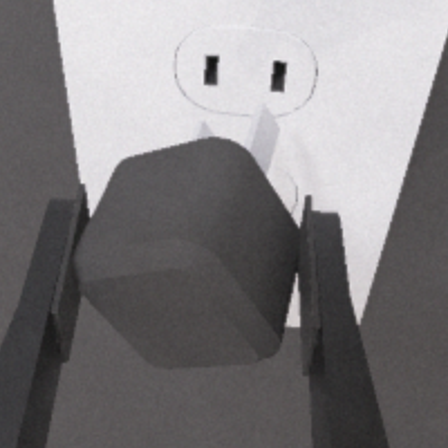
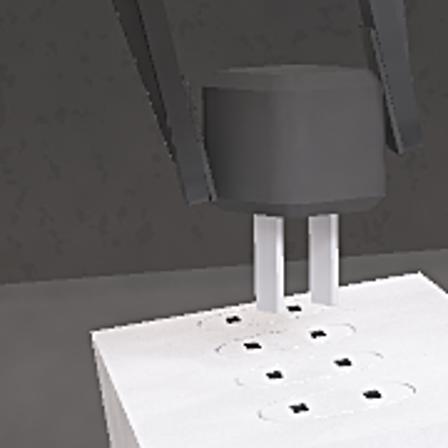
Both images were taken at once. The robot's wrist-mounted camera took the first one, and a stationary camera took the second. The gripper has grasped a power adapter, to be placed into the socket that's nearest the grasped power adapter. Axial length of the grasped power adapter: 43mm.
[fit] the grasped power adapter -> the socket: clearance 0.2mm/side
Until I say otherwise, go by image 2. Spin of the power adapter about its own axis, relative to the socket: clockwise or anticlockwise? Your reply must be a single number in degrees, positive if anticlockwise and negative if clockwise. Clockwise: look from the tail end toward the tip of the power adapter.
+31
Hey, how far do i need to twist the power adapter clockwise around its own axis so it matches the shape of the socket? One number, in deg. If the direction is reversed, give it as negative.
+31
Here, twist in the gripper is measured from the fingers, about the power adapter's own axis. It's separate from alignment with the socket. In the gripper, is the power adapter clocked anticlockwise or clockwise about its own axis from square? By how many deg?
31° anticlockwise
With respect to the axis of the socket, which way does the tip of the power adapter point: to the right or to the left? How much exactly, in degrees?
8° left
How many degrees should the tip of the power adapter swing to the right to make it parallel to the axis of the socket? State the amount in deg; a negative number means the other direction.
+8
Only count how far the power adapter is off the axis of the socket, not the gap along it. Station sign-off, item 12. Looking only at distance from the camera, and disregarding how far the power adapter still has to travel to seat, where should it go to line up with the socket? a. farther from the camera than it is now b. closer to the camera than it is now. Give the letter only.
b
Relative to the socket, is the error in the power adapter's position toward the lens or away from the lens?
Away from the lens
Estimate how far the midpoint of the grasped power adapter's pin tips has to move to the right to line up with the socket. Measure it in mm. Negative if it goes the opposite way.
+0.3
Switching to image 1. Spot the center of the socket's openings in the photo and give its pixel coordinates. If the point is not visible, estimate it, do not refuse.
[244, 73]
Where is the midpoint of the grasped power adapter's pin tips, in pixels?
[238, 123]
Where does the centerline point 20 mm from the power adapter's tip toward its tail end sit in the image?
[210, 204]
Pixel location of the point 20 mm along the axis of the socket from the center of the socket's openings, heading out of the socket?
[234, 147]
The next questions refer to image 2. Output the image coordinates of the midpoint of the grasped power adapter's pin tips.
[297, 308]
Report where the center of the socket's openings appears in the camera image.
[309, 368]
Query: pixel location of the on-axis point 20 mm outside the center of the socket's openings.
[291, 260]
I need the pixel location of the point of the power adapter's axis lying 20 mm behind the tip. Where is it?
[295, 198]
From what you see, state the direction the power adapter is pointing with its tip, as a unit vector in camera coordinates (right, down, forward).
[0.02, 0.99, 0.14]
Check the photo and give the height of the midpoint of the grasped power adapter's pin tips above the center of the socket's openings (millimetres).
10.7
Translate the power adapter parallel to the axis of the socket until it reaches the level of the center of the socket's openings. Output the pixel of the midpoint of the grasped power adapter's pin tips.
[307, 366]
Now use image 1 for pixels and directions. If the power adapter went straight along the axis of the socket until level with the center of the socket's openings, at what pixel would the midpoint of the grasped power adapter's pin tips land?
[243, 86]
